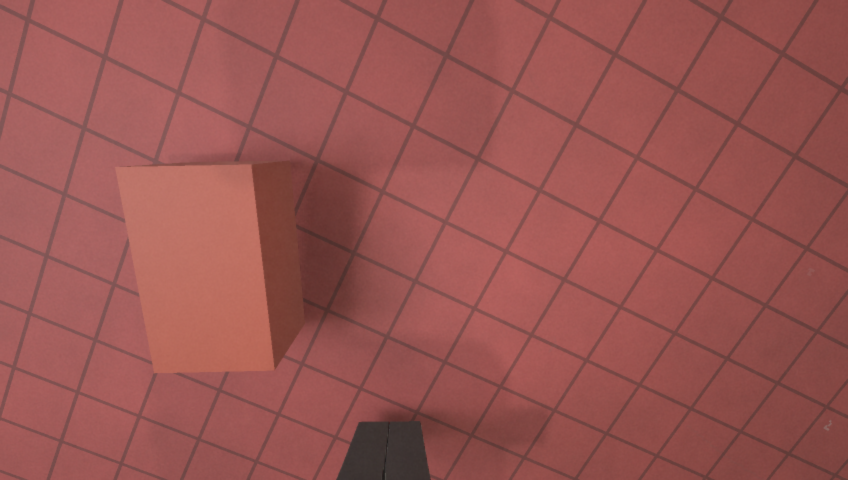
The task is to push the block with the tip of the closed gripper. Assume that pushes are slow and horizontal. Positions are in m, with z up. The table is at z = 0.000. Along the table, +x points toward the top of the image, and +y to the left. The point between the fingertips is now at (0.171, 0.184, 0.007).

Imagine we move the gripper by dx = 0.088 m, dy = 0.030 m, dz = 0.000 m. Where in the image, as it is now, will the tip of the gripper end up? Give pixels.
(274, 157)

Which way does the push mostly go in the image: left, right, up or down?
up

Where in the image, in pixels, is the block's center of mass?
(227, 259)

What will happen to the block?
It slides, and turns counterclockwise by about 10° (seen from above).
